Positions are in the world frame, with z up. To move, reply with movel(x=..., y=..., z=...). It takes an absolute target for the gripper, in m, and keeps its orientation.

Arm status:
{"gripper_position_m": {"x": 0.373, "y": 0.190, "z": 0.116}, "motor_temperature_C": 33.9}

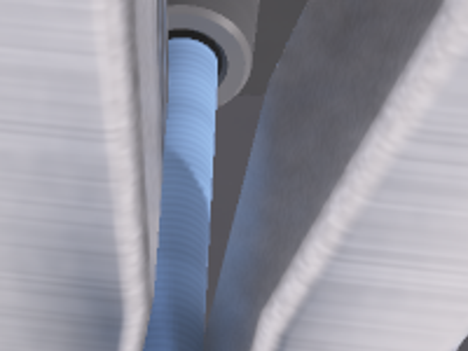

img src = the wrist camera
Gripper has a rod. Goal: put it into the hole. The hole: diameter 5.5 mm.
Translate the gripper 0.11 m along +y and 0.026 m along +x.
movel(x=0.399, y=0.300, z=0.116)
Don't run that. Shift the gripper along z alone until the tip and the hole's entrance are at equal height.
movel(x=0.373, y=0.190, z=0.116)
